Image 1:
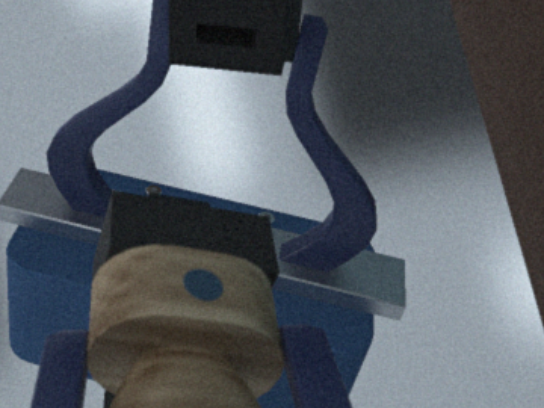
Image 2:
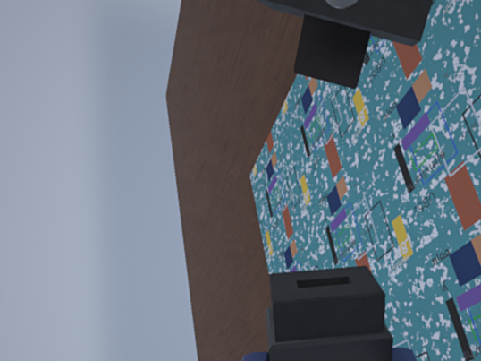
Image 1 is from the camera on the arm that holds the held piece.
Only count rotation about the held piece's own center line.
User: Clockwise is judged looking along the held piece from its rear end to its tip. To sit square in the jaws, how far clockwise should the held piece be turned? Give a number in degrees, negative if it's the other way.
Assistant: -15
